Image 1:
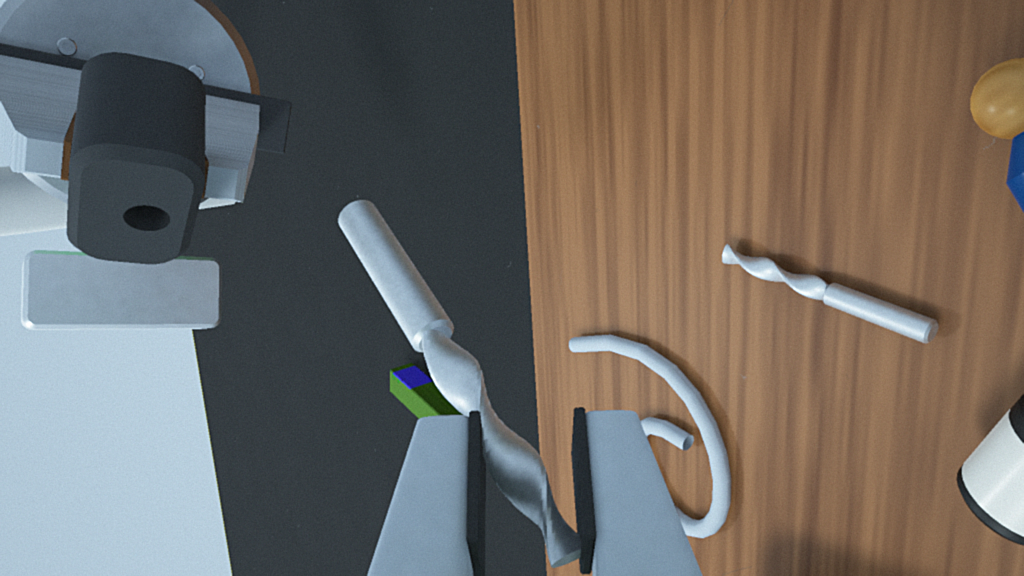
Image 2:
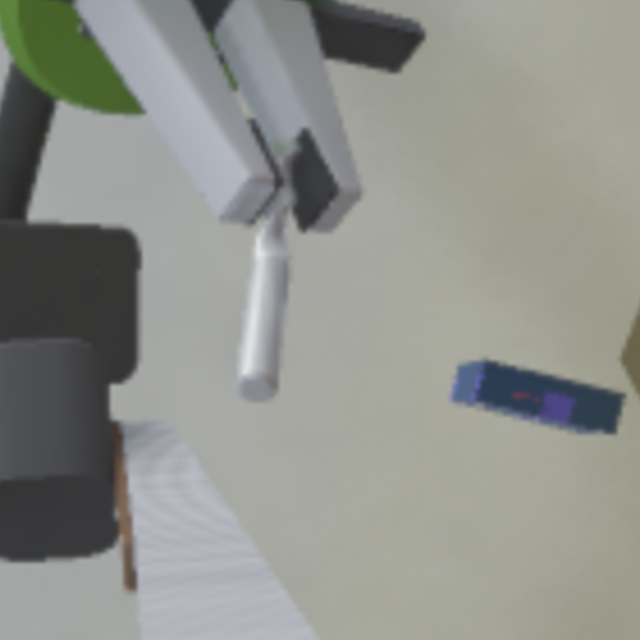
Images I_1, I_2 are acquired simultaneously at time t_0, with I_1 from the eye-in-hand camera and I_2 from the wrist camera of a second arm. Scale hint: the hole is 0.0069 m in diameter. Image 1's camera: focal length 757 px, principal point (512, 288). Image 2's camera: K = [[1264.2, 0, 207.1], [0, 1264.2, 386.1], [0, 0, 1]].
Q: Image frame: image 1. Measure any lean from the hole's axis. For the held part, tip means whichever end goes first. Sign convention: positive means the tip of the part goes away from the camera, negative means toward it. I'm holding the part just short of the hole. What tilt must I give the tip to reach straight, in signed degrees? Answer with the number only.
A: -13
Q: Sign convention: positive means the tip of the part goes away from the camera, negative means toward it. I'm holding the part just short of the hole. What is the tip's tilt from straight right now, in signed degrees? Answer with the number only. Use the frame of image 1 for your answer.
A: 13
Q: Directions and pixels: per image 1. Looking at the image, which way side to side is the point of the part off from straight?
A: Left
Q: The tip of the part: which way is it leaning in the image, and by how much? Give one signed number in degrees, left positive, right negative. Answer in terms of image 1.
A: 16°
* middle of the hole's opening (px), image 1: (147, 218)
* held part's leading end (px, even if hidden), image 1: (356, 213)
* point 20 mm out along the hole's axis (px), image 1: (140, 325)
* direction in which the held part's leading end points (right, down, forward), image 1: [-0.50, -0.66, 0.56]
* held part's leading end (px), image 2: (256, 390)
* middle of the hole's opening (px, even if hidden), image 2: (55, 385)
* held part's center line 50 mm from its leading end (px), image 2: (279, 197)
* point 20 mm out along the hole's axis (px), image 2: (49, 268)
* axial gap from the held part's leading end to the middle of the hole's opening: 3.7 mm
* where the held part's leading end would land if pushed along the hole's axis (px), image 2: (259, 411)
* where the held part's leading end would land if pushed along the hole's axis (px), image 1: (354, 196)
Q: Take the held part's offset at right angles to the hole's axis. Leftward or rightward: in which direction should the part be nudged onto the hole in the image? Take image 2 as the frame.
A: Leftward
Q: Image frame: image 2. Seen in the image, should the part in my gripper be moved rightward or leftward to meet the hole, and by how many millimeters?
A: Leftward, 29.8 mm
